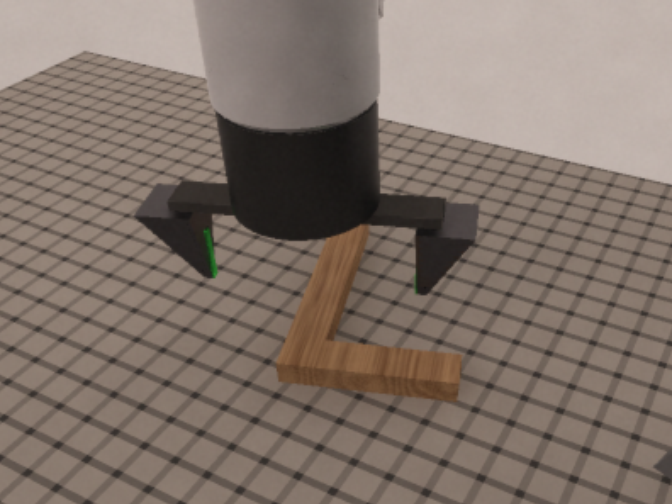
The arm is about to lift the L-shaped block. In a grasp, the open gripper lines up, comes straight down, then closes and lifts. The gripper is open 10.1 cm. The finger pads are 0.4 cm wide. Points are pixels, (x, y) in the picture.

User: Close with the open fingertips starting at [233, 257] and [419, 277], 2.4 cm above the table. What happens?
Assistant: The fingers miss it, and close on air.
